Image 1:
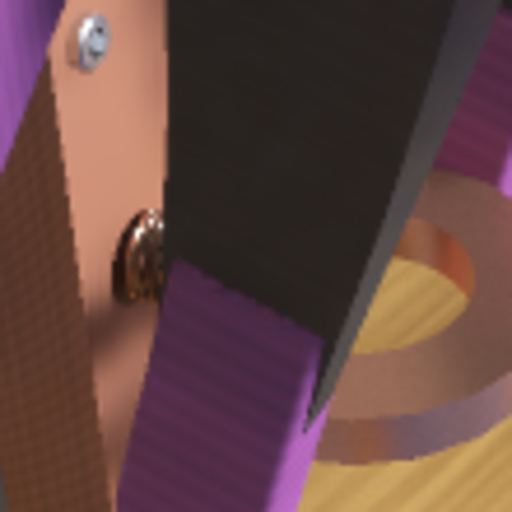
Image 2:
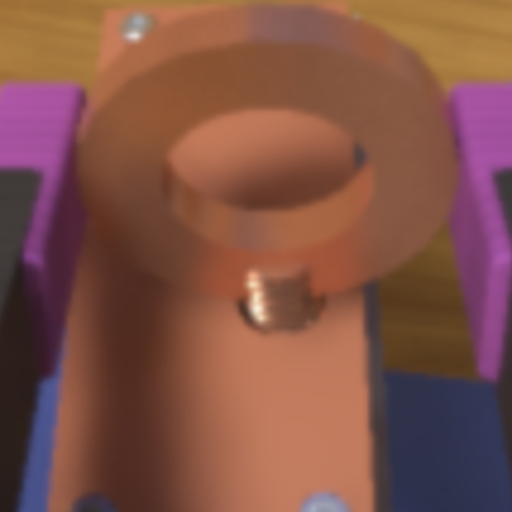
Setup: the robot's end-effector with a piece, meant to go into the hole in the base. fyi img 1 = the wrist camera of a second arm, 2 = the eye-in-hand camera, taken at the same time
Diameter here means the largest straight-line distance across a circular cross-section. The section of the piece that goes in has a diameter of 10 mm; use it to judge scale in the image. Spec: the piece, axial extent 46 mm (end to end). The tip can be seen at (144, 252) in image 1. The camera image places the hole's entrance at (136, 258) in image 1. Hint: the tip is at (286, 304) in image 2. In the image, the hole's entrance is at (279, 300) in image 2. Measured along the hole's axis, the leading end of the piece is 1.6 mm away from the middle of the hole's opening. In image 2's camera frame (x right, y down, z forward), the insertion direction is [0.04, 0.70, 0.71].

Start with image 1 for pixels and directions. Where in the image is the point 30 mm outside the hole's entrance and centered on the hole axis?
(391, 318)
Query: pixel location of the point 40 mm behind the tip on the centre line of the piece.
(499, 332)
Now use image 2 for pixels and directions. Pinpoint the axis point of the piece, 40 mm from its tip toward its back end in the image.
(255, 64)
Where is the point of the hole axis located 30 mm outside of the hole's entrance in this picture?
(270, 138)
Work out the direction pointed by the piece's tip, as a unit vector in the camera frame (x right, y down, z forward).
[0.09, 0.72, 0.68]
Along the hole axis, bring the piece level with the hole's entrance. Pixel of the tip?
(286, 312)
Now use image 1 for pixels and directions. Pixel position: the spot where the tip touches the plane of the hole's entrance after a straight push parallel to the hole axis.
(130, 249)
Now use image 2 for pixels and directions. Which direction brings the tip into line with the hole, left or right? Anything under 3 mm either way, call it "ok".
ok
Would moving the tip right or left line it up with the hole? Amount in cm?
left, 0.08 cm
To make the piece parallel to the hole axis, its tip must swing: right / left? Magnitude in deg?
left, 3 deg
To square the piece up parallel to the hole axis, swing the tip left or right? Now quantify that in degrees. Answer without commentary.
left, 3 deg
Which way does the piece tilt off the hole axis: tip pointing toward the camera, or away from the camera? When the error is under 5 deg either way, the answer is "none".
none
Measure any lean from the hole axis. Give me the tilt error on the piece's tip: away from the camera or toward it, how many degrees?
Toward the camera, 2°
